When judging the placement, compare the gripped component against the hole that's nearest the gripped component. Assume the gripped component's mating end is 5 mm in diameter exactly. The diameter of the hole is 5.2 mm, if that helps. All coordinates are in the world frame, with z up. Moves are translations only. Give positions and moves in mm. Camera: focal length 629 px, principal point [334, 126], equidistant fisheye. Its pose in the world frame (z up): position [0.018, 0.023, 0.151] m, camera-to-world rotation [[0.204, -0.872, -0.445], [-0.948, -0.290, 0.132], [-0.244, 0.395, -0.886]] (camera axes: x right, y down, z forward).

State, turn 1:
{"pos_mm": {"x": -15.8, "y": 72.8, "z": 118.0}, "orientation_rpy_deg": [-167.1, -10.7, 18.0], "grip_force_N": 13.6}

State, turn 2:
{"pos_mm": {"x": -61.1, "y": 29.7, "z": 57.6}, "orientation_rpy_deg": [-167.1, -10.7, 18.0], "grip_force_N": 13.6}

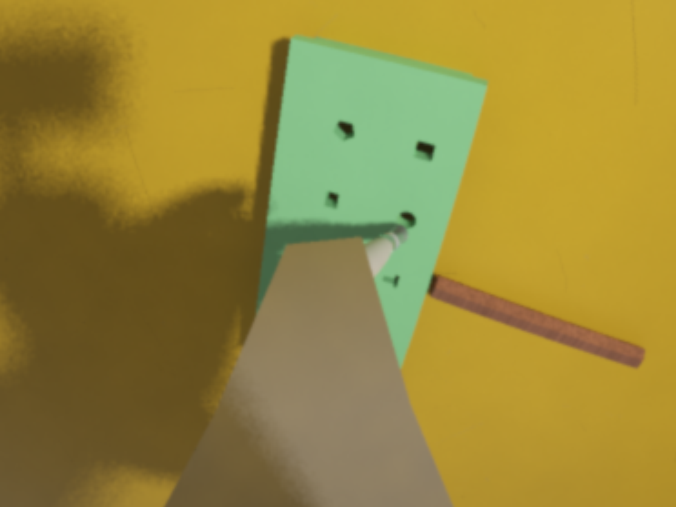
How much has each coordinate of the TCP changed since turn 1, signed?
{"x": -45.3, "y": -43.1, "z": -60.4}
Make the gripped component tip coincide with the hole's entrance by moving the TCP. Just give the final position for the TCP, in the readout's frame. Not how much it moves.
{"x": -58.7, "y": 29.0, "z": 54.4}
